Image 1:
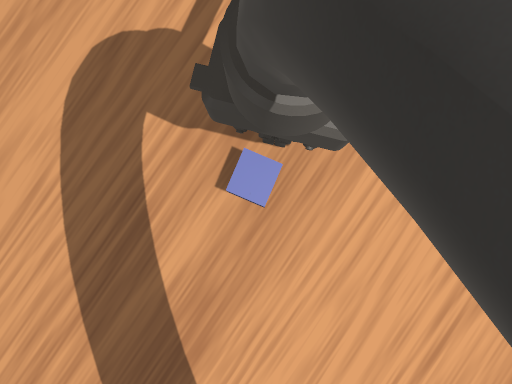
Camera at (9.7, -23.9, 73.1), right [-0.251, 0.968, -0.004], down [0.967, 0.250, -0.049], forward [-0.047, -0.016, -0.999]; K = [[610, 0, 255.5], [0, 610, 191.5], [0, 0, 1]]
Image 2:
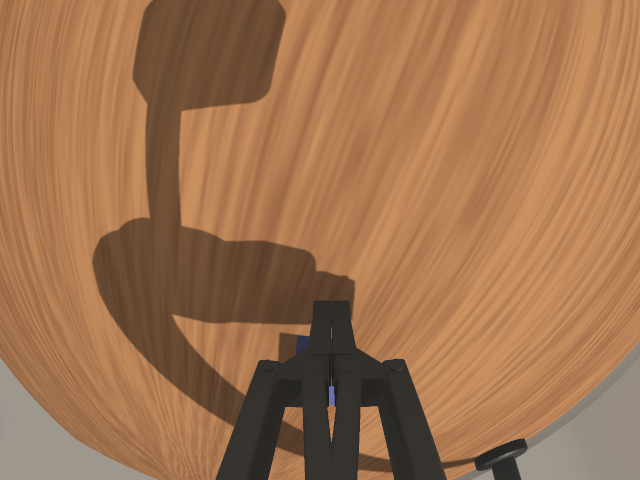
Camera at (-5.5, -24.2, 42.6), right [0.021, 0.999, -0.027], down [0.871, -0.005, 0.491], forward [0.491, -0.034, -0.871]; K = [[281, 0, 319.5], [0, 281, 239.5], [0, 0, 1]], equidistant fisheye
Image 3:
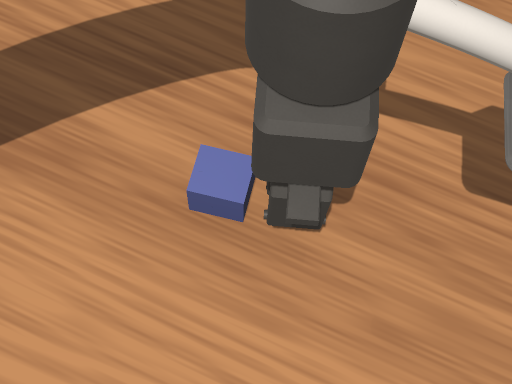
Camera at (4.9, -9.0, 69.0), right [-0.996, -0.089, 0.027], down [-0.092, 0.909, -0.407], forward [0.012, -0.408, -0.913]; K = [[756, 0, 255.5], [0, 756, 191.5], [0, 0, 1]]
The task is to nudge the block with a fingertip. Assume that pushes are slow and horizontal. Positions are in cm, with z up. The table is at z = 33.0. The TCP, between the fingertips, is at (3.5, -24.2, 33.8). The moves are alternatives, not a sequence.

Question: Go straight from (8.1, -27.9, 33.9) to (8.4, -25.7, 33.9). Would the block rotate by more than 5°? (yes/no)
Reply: yes

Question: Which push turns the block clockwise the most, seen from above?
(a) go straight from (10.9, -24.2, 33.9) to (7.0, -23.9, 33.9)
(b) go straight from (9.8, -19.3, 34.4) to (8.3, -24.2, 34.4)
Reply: (b)

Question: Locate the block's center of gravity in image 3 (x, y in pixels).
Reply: (222, 183)
